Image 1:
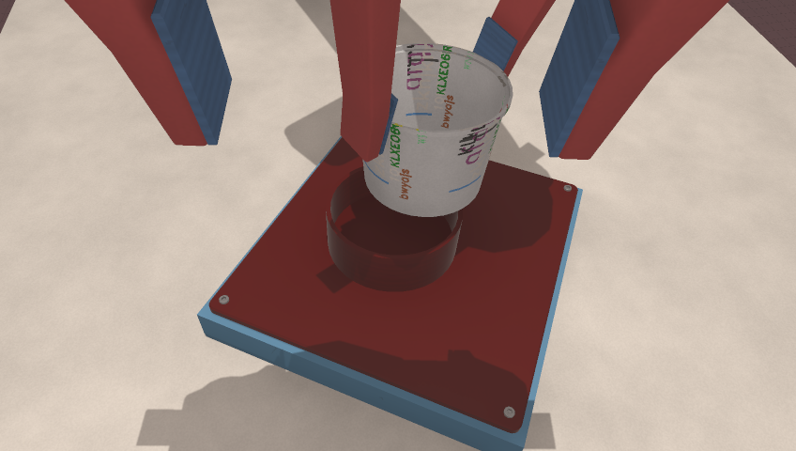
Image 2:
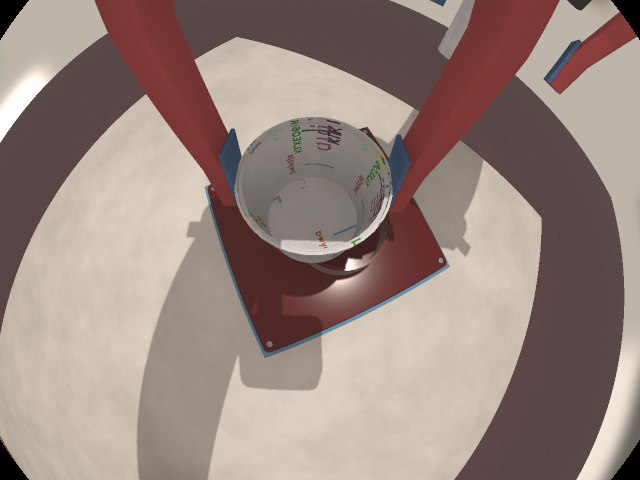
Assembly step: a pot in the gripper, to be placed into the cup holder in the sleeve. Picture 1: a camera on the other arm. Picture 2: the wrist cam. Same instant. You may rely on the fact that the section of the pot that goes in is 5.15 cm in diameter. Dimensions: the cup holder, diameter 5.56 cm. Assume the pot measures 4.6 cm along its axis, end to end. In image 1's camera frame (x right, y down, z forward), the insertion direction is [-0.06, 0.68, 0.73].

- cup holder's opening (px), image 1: [394, 206]
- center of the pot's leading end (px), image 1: [422, 174]
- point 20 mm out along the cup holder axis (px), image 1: [397, 171]
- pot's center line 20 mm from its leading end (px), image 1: [426, 138]
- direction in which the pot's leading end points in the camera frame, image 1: [-0.05, 0.68, 0.73]
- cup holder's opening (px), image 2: [342, 220]
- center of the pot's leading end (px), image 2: [312, 217]
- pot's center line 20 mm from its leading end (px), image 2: [313, 202]
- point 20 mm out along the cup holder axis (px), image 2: [346, 207]
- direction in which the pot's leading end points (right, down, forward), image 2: [-0.04, 0.25, 0.97]
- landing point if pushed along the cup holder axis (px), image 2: [312, 221]
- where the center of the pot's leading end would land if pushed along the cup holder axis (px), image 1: [421, 187]
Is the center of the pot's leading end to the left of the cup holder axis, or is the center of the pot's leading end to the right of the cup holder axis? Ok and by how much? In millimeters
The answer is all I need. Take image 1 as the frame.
10.9 mm right
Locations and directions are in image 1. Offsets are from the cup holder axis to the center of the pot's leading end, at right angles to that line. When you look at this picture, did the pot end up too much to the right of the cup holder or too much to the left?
right
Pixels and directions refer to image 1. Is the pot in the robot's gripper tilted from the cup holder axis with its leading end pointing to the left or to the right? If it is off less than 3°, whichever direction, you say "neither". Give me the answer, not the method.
neither
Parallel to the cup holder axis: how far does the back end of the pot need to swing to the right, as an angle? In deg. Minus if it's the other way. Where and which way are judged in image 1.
1
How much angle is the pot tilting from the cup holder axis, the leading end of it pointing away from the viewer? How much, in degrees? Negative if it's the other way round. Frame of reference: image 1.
0
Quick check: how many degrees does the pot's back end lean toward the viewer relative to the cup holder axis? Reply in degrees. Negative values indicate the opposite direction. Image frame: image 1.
0
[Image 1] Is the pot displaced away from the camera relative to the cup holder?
Yes
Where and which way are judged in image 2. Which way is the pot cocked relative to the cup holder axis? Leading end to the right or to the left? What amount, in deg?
1° left
